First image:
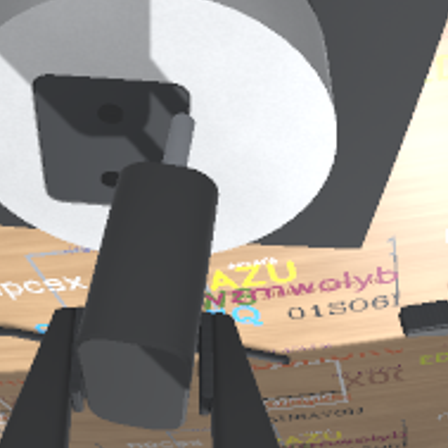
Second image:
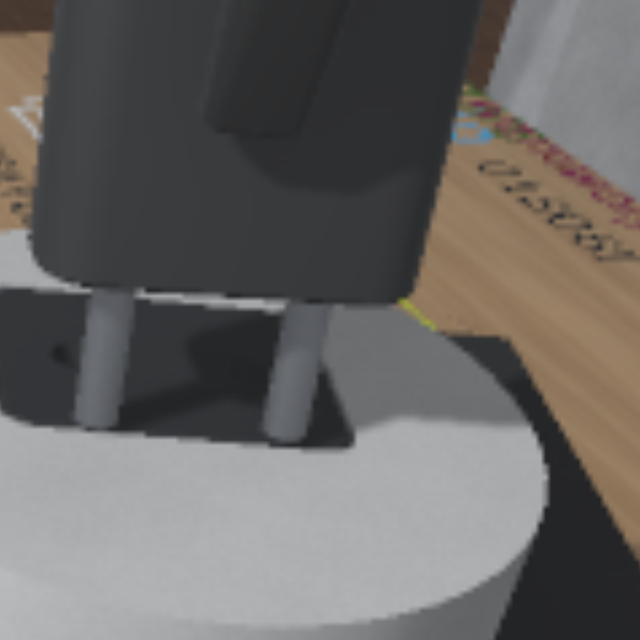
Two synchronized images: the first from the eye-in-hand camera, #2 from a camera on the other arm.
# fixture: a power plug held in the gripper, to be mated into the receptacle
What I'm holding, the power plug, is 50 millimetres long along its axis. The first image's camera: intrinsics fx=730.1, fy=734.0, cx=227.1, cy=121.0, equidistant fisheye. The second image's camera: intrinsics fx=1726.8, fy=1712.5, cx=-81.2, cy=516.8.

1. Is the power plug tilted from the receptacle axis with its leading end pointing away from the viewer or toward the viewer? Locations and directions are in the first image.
toward
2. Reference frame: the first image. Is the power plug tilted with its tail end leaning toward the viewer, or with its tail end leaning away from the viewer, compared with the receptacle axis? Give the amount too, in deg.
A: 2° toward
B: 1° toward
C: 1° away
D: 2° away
D
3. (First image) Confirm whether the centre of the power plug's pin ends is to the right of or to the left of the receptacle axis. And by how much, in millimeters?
right, 13.8 mm
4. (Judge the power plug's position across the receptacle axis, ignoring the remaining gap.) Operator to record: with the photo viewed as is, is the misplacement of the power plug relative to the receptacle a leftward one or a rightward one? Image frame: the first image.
Rightward
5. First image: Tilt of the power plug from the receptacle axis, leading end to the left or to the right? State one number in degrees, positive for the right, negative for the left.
+6
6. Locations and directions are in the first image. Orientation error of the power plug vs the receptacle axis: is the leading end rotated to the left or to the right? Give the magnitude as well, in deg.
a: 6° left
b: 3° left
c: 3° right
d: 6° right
d
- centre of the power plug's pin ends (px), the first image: (181, 153)
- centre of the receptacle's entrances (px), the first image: (111, 148)
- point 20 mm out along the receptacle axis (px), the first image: (99, 230)
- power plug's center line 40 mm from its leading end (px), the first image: (144, 336)
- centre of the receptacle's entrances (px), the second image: (163, 363)
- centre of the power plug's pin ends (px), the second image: (188, 429)
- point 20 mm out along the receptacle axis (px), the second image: (201, 192)
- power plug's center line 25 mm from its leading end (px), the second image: (231, 190)
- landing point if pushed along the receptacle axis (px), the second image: (187, 434)
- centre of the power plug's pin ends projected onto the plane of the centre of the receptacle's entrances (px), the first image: (181, 150)
